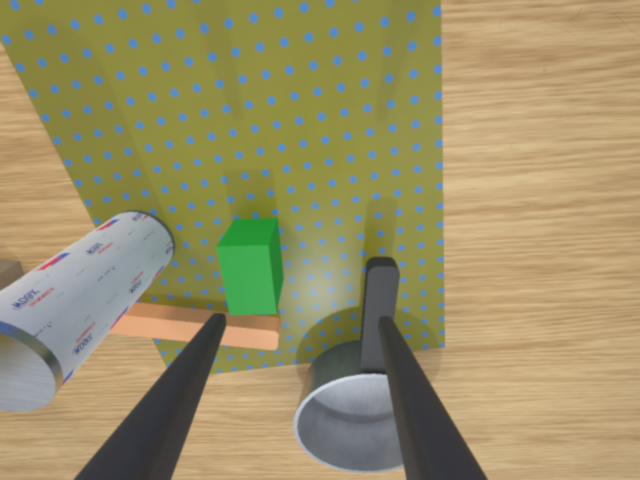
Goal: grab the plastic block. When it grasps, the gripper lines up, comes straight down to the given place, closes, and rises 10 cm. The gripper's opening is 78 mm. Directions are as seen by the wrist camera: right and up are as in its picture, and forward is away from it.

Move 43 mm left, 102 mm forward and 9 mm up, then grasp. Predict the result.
It's held firmly, and lifts cleanly.

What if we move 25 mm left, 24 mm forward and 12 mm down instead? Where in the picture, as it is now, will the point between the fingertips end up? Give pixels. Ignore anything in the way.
[260, 331]

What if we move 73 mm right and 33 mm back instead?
[474, 340]

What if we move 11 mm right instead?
[323, 320]

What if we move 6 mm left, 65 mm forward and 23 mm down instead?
[299, 331]
